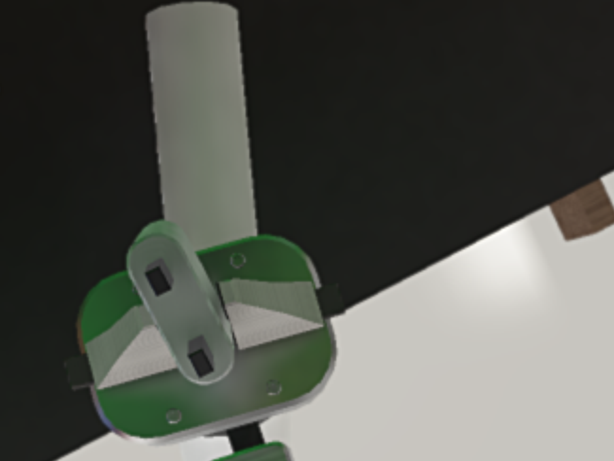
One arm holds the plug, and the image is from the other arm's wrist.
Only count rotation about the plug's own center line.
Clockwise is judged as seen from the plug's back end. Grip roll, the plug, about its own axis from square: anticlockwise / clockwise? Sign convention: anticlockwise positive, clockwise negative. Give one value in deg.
-11
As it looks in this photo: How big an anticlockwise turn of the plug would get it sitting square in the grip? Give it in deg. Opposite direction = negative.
-11
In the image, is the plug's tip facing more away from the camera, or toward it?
Toward
